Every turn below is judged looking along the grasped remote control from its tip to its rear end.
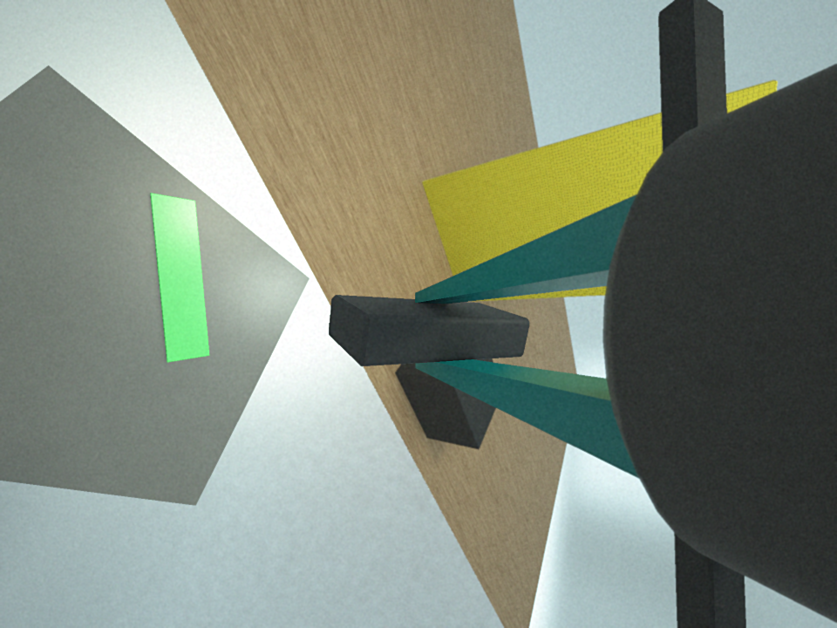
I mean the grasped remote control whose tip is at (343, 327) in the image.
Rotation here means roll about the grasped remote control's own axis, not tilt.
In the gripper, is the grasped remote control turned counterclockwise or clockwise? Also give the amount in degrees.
clockwise, 16°

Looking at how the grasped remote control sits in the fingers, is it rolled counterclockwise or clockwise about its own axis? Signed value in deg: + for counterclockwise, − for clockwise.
-16
